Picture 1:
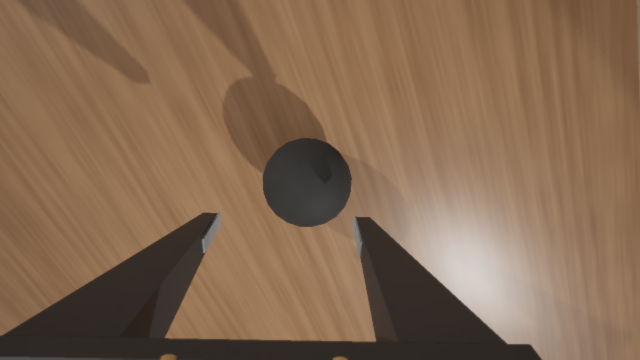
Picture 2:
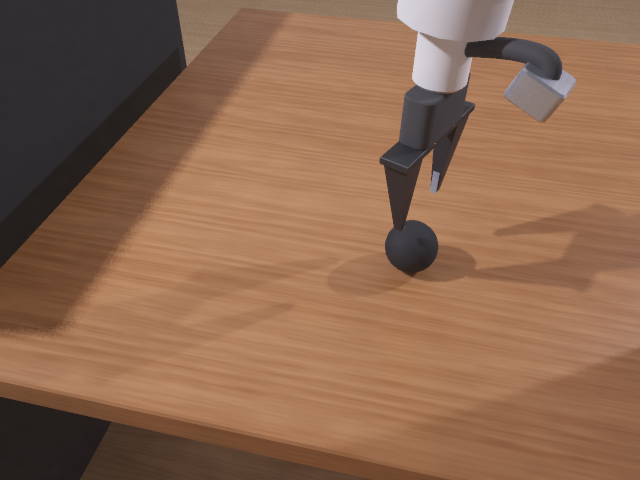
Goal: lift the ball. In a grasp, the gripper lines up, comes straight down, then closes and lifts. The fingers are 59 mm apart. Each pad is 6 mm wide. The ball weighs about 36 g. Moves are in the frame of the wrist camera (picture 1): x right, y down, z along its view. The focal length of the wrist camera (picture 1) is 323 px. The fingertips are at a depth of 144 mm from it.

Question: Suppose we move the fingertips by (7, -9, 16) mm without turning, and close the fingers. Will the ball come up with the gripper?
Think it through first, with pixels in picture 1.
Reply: Open fingertips: (244, 195) and (363, 198)
Their height above the table: 44 mm
Way in: clear.
The fingers overlap it by 5 mm from their tips.
They meet a corner or a slope.
That's too steep for friction to hold.
Answer: No
